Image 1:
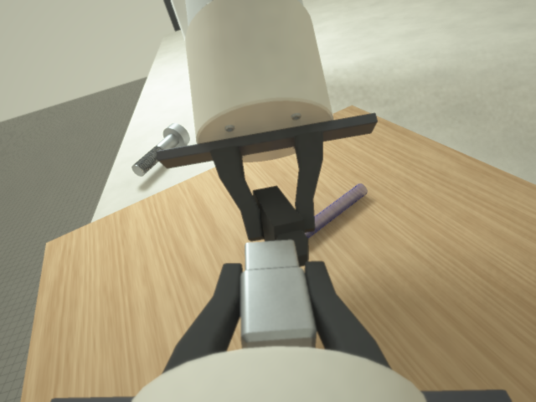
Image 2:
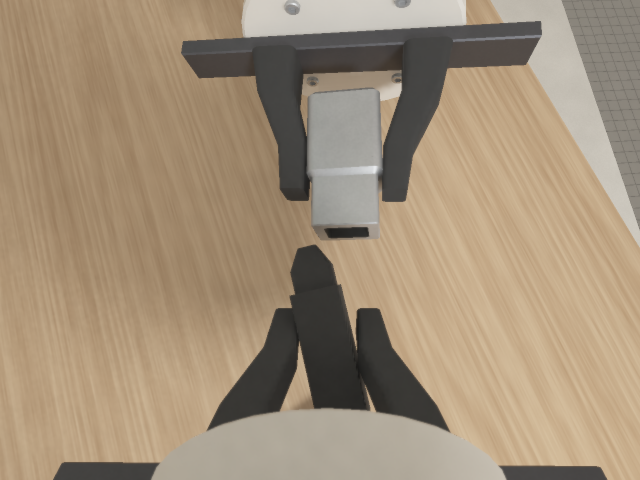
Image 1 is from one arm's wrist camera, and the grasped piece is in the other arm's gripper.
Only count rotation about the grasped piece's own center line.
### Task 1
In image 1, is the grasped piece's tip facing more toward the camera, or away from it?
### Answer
Toward
